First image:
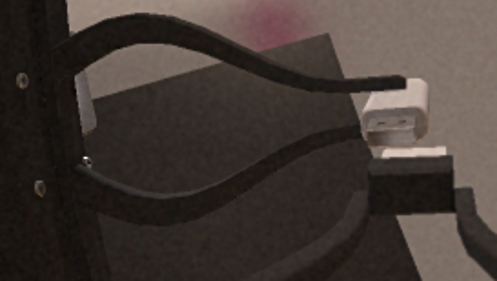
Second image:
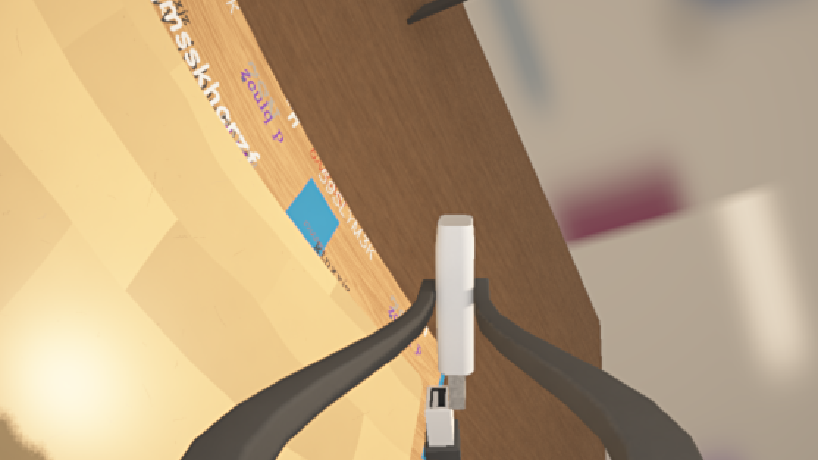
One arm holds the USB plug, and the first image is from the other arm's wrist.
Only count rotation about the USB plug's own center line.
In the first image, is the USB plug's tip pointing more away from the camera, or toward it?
toward

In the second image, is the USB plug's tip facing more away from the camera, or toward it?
away
